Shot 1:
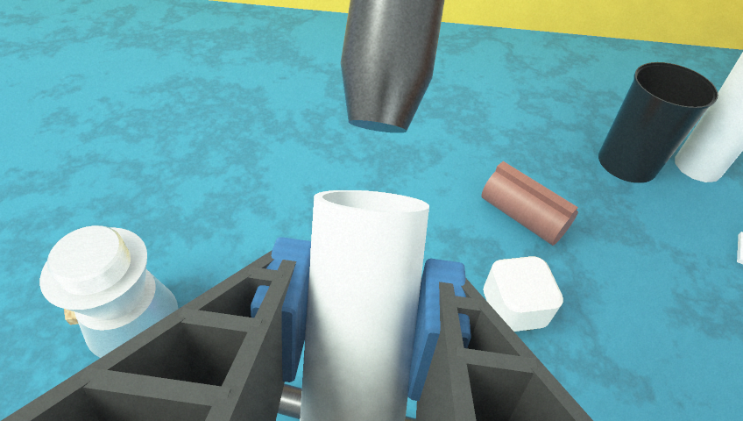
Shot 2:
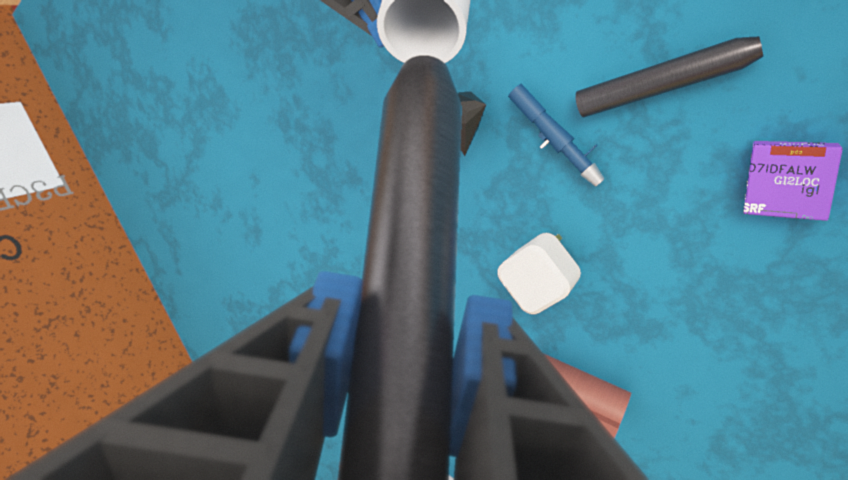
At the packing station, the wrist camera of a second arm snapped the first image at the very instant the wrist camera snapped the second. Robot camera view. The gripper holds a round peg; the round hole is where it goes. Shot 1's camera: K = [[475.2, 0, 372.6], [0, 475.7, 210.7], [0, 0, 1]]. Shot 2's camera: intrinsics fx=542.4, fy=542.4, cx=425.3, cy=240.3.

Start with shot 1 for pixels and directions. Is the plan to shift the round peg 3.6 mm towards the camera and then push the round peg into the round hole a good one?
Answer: Not yet. Tilt the round peg's back end 4° left and 10° towards the camera, pivoting on its tip. Then make that move, and guide it straight in.
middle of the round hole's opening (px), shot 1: [371, 200]
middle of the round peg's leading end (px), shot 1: [377, 126]
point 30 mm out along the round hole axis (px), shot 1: [387, 23]
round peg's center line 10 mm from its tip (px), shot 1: [386, 71]
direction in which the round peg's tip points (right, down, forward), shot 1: [-0.16, 0.99, 0.02]
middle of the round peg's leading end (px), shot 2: [425, 73]
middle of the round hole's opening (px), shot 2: [421, 28]
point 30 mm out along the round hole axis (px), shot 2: [402, 114]
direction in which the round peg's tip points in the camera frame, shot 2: [0.06, -0.89, 0.45]
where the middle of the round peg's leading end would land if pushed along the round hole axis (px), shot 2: [431, 39]
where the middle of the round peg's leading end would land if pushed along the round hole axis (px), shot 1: [371, 196]

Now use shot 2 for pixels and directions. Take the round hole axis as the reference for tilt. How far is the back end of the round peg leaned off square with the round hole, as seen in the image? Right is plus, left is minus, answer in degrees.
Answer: 5°

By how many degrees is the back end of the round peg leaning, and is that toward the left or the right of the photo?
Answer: 5°, toward the right.
